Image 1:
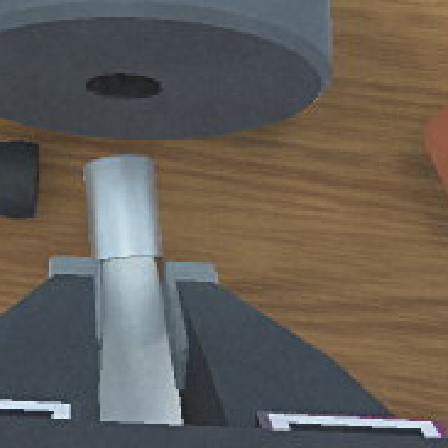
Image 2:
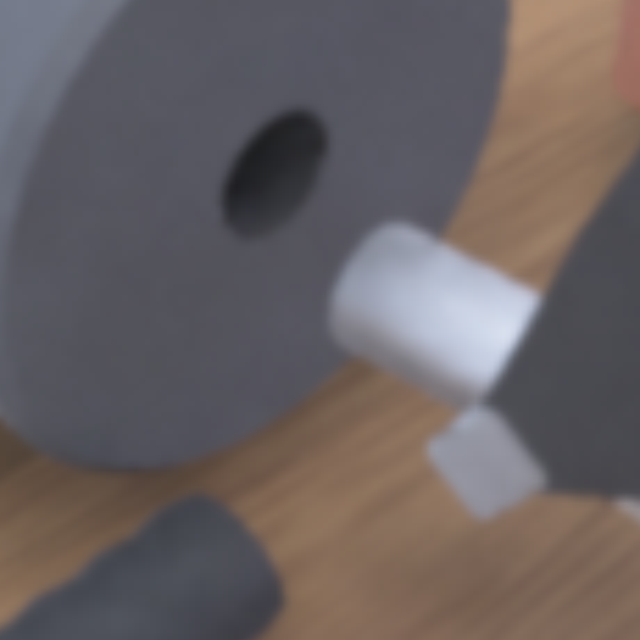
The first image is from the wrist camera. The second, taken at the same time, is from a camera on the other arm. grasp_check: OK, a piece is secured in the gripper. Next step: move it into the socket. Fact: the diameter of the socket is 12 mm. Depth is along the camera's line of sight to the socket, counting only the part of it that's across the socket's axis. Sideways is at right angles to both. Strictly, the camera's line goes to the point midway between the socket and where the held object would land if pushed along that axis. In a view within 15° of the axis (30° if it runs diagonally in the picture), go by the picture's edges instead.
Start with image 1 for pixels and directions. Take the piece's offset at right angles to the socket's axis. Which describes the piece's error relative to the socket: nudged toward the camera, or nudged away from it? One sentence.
It's nudged away from the camera.

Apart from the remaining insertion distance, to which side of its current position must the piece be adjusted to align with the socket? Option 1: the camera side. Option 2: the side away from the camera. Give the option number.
1

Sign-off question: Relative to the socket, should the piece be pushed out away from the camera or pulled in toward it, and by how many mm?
In toward the camera, 4.6 mm

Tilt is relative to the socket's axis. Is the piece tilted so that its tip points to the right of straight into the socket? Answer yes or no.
no

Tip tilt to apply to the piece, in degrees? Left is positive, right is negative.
-7.2°

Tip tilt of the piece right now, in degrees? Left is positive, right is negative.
+7.2°
